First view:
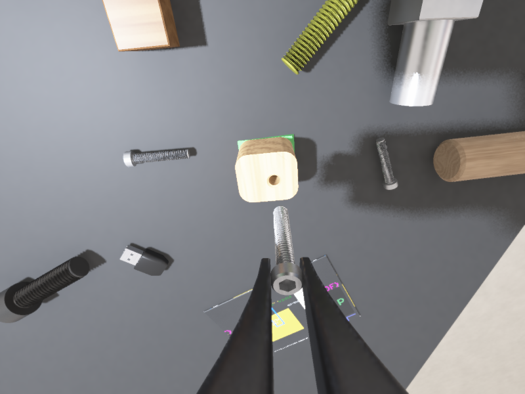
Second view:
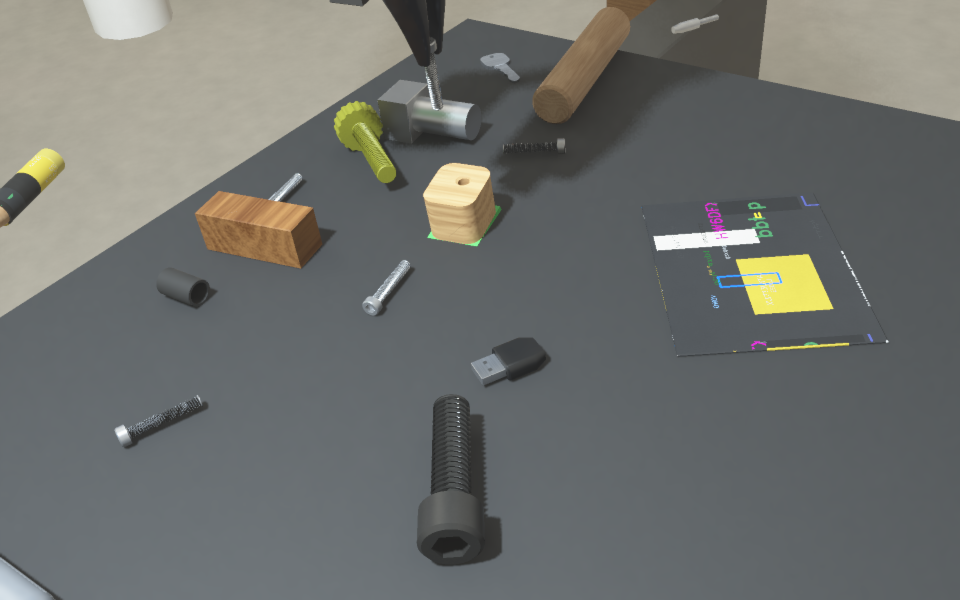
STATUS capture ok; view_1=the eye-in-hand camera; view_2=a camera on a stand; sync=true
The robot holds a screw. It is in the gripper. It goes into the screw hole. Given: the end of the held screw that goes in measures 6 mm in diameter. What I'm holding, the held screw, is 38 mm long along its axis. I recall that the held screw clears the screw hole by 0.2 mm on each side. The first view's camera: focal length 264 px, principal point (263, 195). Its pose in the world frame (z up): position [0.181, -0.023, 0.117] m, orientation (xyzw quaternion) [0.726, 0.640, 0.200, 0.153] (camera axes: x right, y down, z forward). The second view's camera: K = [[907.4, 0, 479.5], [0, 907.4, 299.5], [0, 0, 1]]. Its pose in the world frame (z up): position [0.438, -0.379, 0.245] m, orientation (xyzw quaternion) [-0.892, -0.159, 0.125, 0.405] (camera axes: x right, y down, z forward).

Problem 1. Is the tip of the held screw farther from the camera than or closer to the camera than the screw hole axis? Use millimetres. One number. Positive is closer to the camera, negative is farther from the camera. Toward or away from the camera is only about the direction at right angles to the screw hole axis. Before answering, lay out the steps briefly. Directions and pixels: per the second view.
The second view: leading end at (437, 107), screw hole at (463, 180)
The first view: leading end at (280, 211), screw hole at (274, 181)
Let g be the gap along the axis, d the offset away from the second view's camera, and s the offset to the right in the second view
s ≈ -6.0 mm
In the second view it looks 38.3 mm out along the axis: 0.8 g + 0.61 d = 38.3
In the first view it looks 1.5 mm across the axis (right is positive): 0.86 d + 0.51 s = 1.5
Solving: g = 43.8 mm, d = 5.3 mm
So: -5.3
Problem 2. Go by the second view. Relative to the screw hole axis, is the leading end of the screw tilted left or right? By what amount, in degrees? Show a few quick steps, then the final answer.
Leading end at (437, 107)
20 mm back along its center line: (431, 72)
If it were straight, that would be at (431, 72)
The difference has a component of 0.5 px right
At about 2.04 px/mm, that's 0.5 / 2.04 = 0.2 mm
Its back end leans asin(0.2 / 20) = 1° that way, so its leading end points left
So: left, 1°
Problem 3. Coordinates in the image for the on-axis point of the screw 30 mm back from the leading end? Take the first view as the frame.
(285, 265)
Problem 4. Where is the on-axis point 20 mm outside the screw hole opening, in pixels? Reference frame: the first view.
(275, 198)
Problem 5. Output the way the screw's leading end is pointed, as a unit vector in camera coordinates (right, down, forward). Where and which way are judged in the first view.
[0.00, -0.50, 0.86]
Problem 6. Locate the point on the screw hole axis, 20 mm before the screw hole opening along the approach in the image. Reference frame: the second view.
(457, 150)
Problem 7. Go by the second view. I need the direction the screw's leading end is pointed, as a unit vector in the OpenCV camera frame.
[0.12, 0.69, 0.71]
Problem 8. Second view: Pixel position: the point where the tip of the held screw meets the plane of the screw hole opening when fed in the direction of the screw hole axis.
(451, 176)
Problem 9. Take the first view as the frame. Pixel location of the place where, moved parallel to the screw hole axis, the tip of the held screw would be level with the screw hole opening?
(276, 168)
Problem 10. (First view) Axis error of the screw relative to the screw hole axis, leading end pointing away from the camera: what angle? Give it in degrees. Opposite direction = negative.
-1
